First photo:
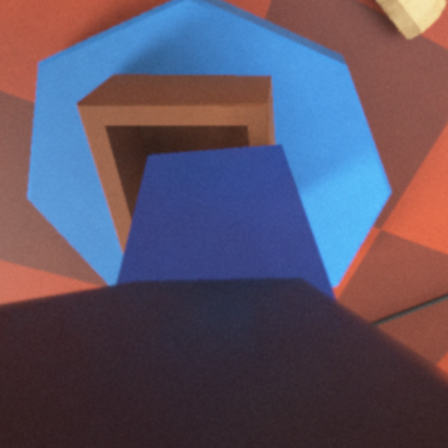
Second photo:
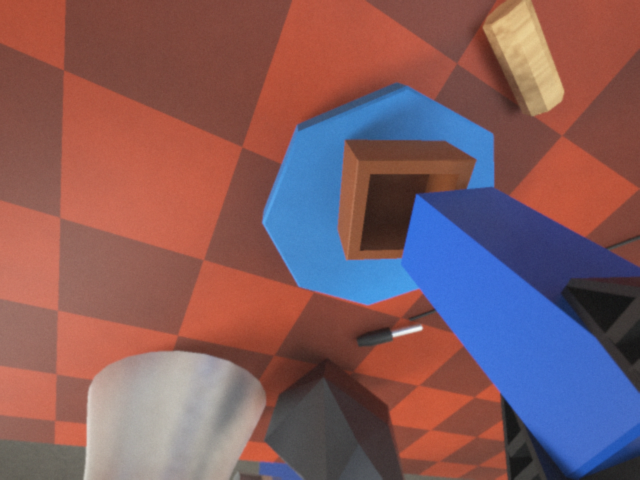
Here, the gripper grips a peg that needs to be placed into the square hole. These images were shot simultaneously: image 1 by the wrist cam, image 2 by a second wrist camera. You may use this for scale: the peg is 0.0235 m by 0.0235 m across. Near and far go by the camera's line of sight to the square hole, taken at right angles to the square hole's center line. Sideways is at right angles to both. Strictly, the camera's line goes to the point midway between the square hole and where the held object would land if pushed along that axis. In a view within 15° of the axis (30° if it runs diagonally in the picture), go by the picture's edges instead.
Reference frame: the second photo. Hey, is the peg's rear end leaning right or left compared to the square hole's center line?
right
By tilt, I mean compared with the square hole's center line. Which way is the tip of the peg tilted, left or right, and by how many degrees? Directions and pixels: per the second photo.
Left, 6 degrees
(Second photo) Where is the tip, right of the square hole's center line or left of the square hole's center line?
right
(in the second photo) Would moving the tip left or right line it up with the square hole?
left
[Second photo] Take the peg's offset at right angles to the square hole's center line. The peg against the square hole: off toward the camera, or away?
away
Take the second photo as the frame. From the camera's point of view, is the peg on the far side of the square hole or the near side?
The far side
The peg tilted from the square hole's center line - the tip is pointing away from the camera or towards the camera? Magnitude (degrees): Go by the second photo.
towards, 6°
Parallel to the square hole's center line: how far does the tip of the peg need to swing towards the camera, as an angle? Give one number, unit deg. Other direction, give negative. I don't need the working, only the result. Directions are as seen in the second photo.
-6
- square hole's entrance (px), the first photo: (188, 186)
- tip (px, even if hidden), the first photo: (225, 203)
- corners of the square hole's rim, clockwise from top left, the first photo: (104, 125), (247, 125), (257, 237), (136, 240)
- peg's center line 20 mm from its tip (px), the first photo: (230, 265)
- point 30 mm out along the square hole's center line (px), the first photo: (150, 280)
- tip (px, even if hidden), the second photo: (442, 225)
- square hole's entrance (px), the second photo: (406, 214)
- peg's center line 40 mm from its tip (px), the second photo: (568, 334)
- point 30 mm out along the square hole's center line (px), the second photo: (451, 277)
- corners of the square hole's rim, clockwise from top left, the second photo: (370, 173), (459, 173), (435, 248), (359, 250)
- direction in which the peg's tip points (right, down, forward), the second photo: [-0.25, -0.55, 0.80]
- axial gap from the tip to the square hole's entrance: 7.3 mm
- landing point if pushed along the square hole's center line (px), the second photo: (432, 214)
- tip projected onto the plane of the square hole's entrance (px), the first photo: (229, 185)
